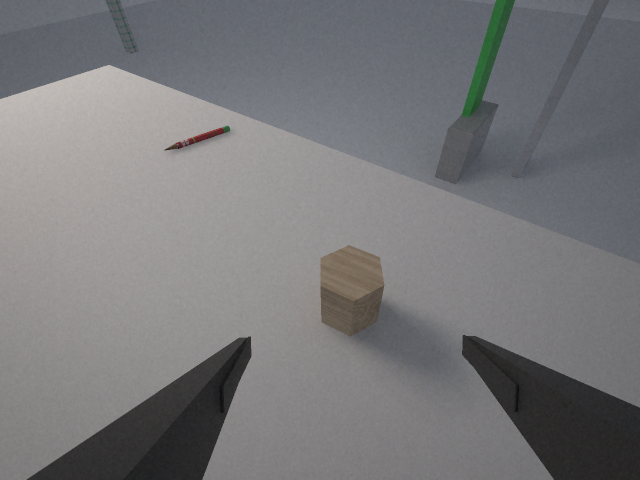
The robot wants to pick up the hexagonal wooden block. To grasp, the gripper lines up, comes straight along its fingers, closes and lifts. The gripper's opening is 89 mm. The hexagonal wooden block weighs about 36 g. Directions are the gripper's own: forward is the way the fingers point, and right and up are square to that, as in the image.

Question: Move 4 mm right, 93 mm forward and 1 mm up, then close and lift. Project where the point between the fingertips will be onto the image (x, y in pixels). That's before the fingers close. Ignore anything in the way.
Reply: [348, 288]

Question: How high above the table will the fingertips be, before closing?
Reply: 21 mm

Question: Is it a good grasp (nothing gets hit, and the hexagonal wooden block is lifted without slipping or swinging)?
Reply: Yes.
